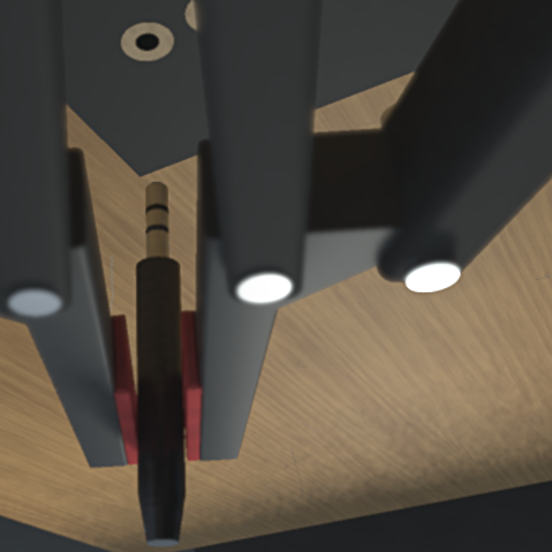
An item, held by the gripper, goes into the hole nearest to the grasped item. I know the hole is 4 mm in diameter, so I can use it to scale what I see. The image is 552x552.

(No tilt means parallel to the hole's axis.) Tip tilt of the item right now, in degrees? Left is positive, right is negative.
-2.3°
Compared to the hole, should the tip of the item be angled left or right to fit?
Left.
